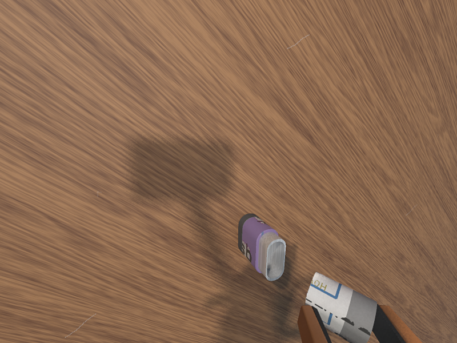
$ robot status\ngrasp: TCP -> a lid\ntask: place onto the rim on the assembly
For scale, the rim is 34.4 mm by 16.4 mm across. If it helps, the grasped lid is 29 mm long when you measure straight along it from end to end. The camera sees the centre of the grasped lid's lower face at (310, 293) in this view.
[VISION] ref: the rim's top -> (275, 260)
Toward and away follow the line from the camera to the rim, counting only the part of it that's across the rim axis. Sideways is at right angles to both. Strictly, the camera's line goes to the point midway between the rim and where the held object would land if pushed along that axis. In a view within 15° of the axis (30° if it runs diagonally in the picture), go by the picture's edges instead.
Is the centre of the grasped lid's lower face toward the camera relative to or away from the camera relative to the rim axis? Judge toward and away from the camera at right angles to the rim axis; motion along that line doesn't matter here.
away

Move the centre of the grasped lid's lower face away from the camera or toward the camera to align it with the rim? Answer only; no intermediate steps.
toward

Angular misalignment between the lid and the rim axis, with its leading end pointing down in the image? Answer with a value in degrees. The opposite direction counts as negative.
18

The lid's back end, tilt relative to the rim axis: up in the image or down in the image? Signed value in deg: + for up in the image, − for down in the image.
18

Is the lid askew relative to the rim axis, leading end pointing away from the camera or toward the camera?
toward

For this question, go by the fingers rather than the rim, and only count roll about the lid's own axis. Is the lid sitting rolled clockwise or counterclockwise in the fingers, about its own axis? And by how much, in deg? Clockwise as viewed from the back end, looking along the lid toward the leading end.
counterclockwise, 25 degrees

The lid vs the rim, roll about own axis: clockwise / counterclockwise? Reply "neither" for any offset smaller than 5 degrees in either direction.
counterclockwise

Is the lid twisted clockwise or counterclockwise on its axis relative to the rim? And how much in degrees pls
counterclockwise, 30 degrees

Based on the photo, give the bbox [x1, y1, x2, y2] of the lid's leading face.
[304, 271, 316, 314]

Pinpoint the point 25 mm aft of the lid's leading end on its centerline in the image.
(358, 321)

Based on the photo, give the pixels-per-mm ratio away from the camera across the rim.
1.0

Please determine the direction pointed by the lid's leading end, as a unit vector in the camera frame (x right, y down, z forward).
[-0.77, -0.23, 0.60]

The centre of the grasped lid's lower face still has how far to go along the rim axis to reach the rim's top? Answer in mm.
30.7 mm

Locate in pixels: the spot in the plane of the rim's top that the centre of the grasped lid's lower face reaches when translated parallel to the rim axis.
(279, 262)
